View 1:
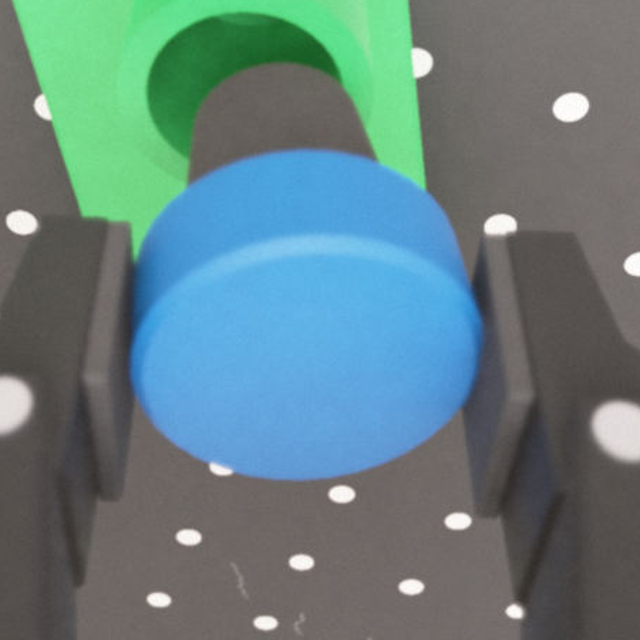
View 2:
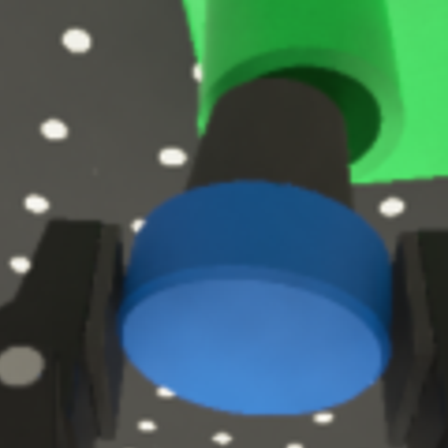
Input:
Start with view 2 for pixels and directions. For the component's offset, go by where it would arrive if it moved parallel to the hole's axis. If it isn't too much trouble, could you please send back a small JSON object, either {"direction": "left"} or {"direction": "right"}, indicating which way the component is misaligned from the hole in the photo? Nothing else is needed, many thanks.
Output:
{"direction": "left"}
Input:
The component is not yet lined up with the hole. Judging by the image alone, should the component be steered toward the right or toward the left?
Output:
Toward the right
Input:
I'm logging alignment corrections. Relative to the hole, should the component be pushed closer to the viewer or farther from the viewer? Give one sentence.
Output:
It should be pushed farther from the viewer.
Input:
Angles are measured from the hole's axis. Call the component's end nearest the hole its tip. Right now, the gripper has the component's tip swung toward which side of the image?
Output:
Right
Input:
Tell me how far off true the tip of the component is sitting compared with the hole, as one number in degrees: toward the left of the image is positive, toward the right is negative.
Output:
-5.2°
